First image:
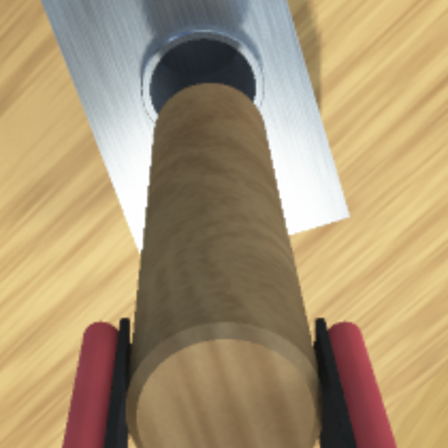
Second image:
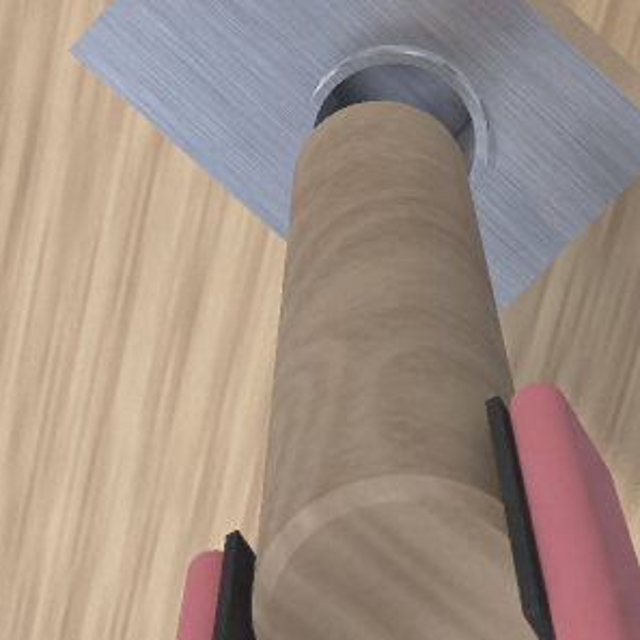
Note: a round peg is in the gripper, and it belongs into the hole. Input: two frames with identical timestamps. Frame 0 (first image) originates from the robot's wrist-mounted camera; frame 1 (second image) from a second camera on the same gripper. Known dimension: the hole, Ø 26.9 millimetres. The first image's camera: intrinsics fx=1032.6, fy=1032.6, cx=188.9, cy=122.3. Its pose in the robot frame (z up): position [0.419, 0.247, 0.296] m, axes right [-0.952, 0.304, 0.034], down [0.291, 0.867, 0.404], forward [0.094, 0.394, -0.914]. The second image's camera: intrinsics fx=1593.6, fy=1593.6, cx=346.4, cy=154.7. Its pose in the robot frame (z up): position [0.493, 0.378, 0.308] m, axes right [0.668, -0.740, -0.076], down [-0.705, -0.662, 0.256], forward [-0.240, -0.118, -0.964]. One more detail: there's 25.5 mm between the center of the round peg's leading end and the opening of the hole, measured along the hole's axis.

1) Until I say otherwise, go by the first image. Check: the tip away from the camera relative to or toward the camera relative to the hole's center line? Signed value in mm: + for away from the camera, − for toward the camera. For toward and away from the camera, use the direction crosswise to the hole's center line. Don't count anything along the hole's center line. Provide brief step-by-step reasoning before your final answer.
The first image: tip at [209, 135], hole at [202, 89]
The second image: tip at [379, 181], hole at [393, 143]
Let g be the gap along the axis, d the offset away from the first image's camera, and s the offset to the right in the first image
s ≈ 0.2 mm
In the first image it looks 10.6 mm out along the axis: 0.38 g + 0.93 d = 10.6
In the second image it looks 5.9 mm out along the axis: 0.25 g - 0.66 d + 0.71 s = 5.9
Solving: g = 25.6 mm, d = 1.0 mm
Answer: 1.0

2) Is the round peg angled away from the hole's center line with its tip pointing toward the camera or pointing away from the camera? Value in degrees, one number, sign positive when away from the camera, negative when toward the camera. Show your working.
If it were straight, the round peg would be seen about 25° from end-on
It's seen about 19° from end-on
Its back end leans 25 - 19 = 6° toward the camera, so its tip points away from the camera
Answer: 6
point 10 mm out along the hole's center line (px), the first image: [204, 104]
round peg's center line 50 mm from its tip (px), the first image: [214, 225]
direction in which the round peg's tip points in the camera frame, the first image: [0.00, -0.32, 0.95]
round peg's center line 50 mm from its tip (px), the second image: [388, 321]
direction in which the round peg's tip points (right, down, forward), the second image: [0.00, -0.32, 0.95]
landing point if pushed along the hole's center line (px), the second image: [388, 138]
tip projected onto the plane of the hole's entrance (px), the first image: [204, 93]

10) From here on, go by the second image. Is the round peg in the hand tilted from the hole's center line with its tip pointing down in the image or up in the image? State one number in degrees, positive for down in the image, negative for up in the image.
-4

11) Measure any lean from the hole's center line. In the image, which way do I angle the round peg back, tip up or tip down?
Tip down

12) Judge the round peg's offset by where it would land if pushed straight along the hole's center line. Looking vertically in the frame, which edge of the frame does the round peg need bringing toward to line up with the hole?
The bottom edge

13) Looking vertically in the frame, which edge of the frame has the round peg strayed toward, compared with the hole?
The top edge
